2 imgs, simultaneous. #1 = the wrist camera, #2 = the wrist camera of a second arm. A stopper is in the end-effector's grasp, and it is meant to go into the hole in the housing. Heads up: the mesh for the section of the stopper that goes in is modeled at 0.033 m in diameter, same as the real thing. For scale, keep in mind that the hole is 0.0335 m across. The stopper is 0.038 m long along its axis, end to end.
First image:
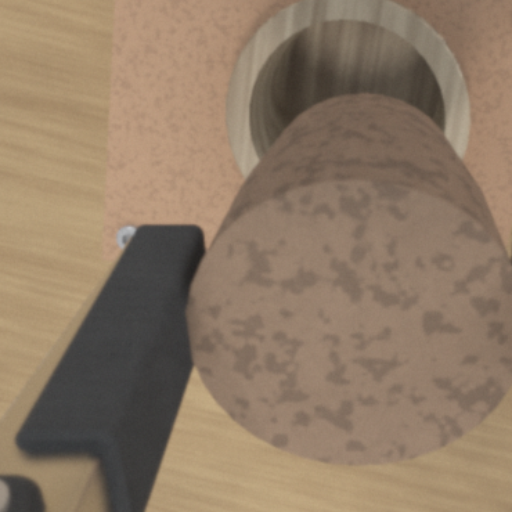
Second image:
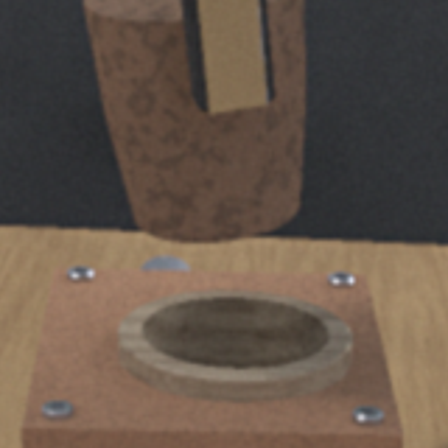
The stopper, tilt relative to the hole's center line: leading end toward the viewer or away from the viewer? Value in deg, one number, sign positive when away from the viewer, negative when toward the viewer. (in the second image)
4
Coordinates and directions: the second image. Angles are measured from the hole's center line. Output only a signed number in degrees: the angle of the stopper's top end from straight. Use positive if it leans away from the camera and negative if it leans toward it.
-4
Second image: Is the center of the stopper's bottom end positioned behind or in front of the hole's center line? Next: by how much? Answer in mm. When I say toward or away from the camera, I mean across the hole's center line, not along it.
In front, 5.2 mm
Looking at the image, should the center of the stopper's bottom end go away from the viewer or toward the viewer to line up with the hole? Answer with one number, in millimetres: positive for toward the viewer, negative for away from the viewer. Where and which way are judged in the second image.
-5.2
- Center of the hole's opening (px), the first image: (346, 122)
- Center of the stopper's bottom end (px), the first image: (363, 188)
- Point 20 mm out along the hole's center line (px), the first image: (335, 149)
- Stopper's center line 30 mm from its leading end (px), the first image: (359, 296)
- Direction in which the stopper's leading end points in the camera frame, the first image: [0.00, -0.50, 0.87]
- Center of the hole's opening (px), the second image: (235, 331)
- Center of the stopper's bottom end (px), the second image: (217, 209)
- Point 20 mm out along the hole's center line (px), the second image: (238, 224)
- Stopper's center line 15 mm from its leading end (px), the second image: (208, 125)
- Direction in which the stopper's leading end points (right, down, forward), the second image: [0.09, 0.86, 0.50]
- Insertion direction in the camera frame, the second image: [-0.04, 0.90, 0.44]
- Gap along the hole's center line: 24.2 mm
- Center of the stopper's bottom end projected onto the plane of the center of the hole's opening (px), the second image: (214, 341)
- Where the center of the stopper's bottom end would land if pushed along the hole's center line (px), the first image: (372, 150)
